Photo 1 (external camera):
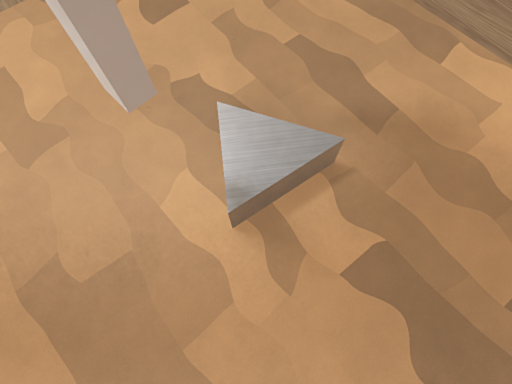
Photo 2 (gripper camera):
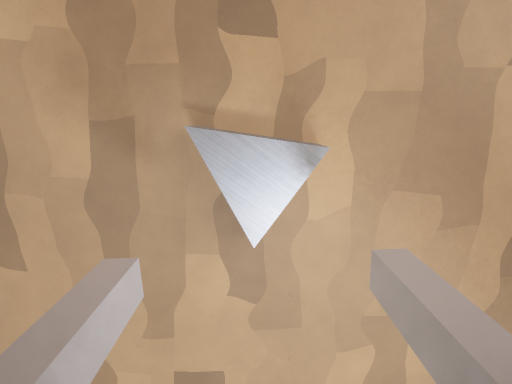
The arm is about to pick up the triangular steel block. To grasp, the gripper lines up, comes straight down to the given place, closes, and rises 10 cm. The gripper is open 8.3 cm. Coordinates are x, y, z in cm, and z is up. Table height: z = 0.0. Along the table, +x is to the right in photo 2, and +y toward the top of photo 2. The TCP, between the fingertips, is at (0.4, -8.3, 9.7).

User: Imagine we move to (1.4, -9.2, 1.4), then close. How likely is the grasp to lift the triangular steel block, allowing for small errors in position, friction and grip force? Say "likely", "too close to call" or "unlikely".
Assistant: unlikely

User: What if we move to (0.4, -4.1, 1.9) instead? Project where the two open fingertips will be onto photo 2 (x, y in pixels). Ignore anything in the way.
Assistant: (183, 143) and (324, 139)

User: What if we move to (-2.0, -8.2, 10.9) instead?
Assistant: (51, 295) and (311, 286)
